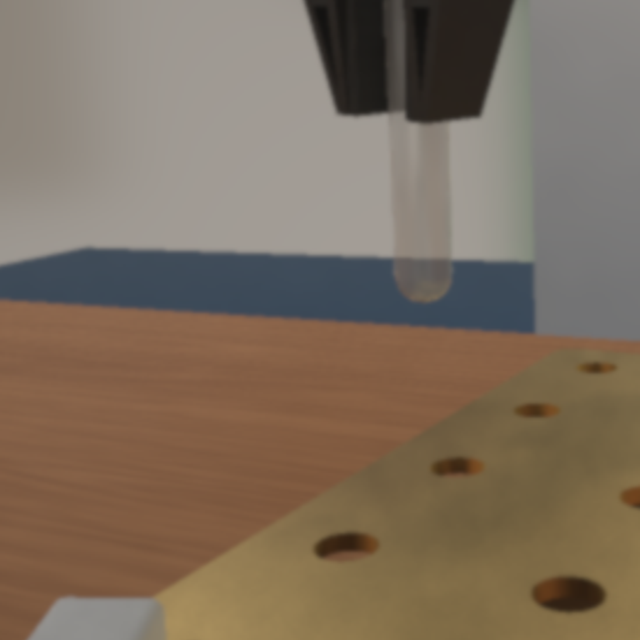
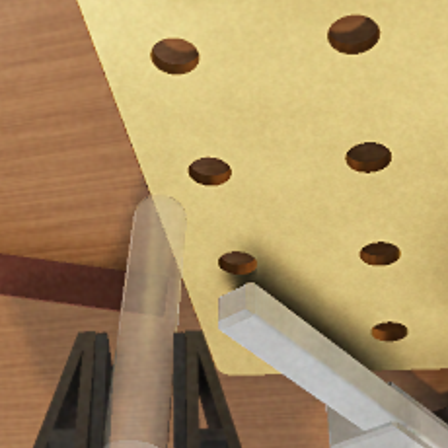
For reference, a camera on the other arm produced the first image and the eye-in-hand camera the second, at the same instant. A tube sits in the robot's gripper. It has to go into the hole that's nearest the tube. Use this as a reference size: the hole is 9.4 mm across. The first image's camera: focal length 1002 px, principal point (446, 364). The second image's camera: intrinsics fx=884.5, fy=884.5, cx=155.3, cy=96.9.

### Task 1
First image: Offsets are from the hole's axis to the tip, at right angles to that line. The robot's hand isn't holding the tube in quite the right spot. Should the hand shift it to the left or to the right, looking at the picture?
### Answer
It should shift it to the right.
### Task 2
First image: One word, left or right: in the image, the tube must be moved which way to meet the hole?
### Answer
right
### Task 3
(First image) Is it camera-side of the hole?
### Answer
Yes.
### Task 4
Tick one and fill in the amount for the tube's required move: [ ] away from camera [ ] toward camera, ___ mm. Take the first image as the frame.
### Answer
Away from camera, 4.9 mm
